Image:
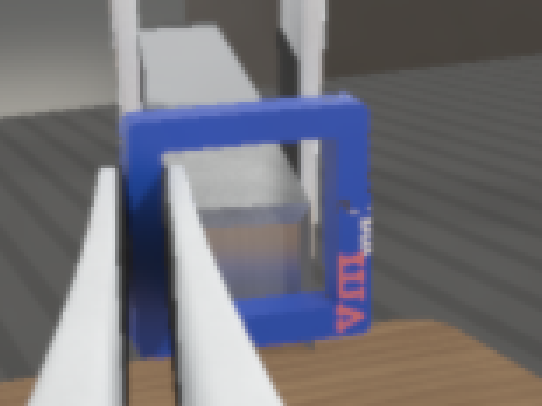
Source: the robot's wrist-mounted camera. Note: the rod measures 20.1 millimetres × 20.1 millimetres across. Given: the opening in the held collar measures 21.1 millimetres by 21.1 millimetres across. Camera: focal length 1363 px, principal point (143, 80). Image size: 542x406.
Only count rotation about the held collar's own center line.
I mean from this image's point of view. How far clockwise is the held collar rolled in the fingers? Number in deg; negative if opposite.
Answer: 0
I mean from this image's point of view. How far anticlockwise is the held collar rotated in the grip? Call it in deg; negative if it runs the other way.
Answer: 0
